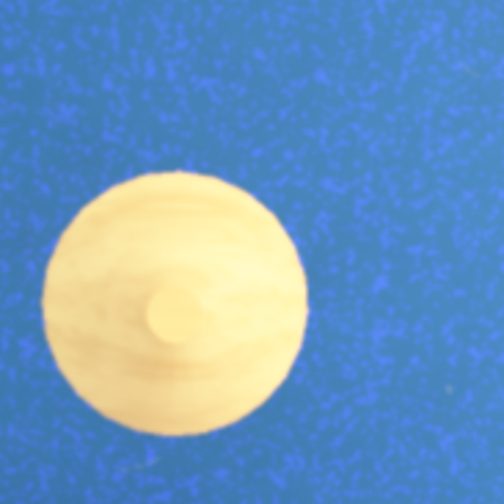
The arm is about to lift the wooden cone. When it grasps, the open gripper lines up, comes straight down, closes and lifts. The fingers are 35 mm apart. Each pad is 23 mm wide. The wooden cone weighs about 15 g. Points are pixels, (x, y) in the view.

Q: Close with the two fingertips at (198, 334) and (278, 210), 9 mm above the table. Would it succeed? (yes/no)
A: no
